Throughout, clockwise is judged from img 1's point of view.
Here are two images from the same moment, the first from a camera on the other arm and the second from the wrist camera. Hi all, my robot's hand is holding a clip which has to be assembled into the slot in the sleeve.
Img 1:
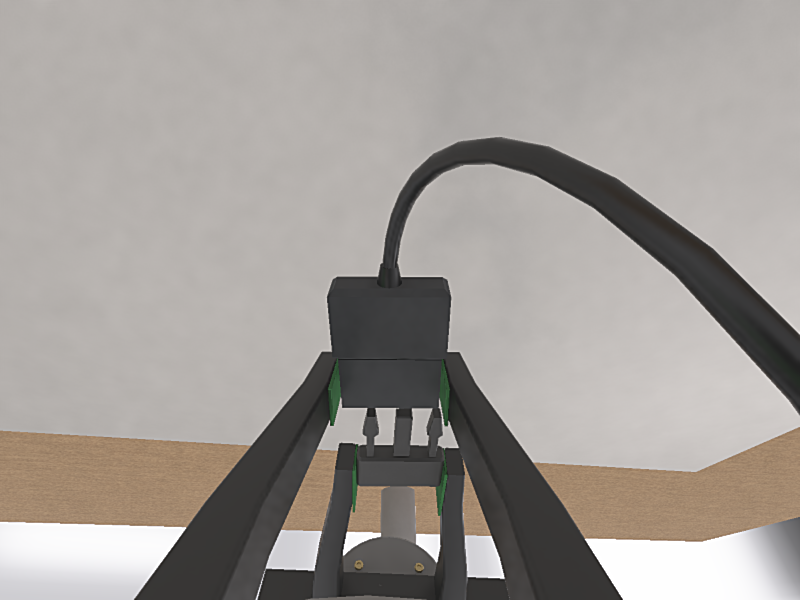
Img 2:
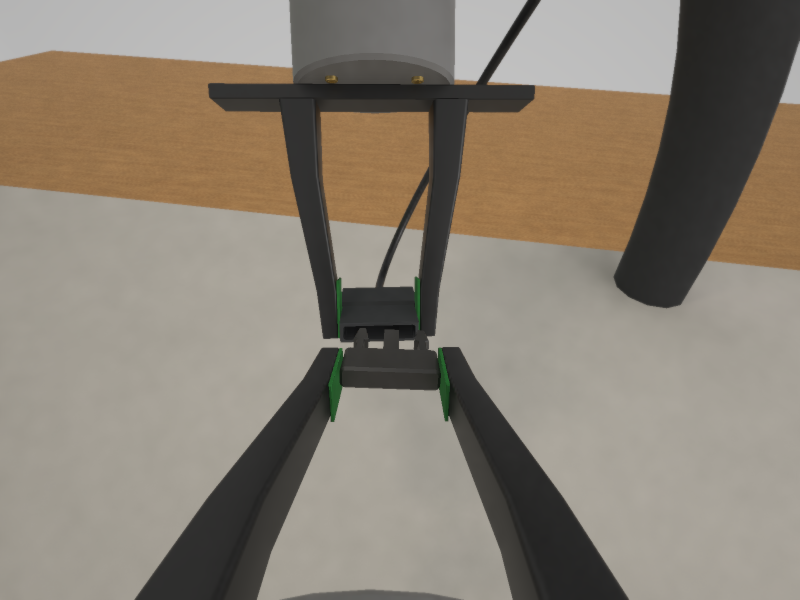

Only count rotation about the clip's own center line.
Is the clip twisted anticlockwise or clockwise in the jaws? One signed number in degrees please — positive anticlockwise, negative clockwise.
3
